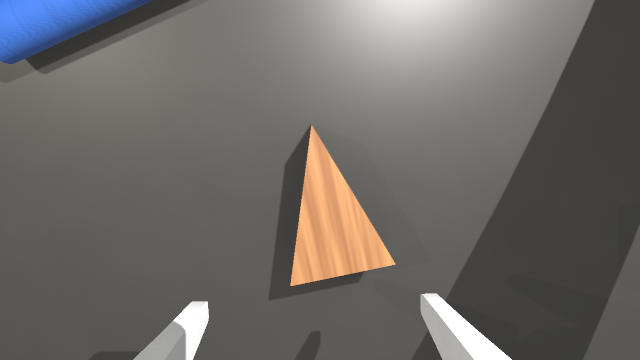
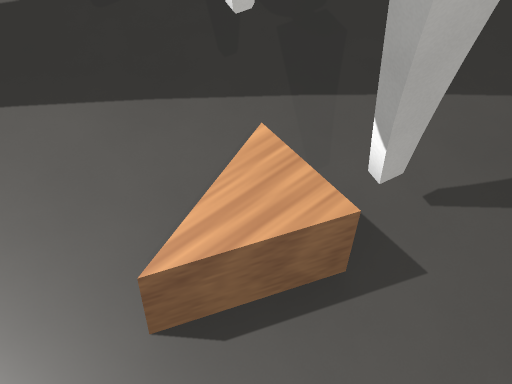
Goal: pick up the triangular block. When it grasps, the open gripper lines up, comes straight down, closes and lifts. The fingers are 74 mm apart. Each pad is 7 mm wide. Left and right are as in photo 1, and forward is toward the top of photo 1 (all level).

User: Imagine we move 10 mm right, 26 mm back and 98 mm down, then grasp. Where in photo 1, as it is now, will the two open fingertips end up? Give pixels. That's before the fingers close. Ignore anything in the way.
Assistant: (269, 269) and (389, 265)

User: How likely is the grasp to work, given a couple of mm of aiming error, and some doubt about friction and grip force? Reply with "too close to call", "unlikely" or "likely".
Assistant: too close to call
